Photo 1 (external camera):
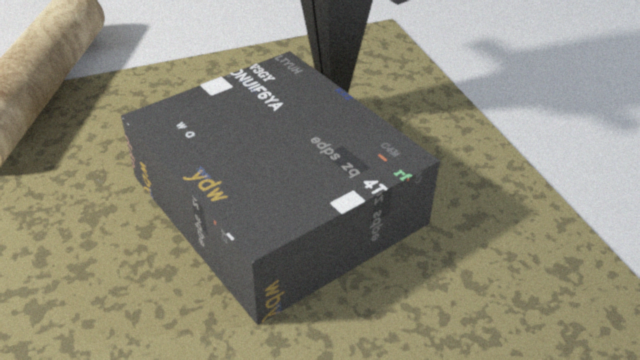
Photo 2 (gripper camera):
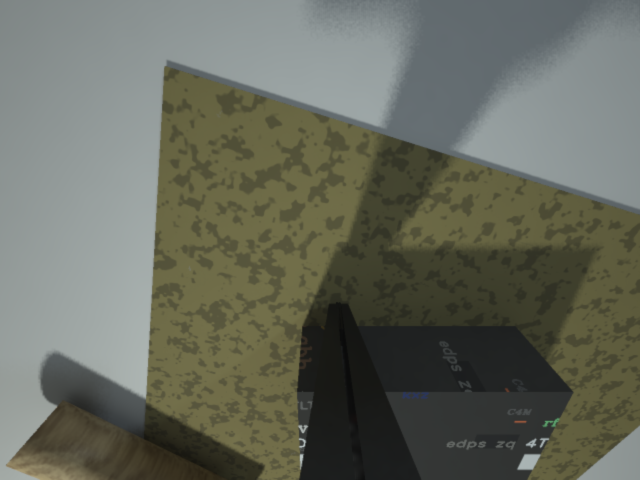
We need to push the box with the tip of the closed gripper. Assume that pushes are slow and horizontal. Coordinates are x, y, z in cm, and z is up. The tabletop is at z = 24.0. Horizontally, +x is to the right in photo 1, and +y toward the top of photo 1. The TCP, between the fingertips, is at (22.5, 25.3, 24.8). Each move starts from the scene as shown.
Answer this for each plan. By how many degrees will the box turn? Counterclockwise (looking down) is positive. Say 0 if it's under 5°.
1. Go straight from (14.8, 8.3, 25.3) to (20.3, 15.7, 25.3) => 14
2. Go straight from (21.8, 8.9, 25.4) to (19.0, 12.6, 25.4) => -9
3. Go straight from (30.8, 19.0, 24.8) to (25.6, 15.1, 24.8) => -13
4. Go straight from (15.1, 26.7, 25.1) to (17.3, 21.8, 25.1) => 0
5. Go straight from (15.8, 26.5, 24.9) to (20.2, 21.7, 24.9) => -13
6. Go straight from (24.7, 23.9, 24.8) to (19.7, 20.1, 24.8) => 8
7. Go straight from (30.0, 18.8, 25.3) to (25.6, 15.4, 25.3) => -12
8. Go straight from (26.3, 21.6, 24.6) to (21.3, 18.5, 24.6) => 0
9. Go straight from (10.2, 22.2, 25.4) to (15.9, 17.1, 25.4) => 11
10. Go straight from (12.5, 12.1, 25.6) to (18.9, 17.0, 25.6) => 0
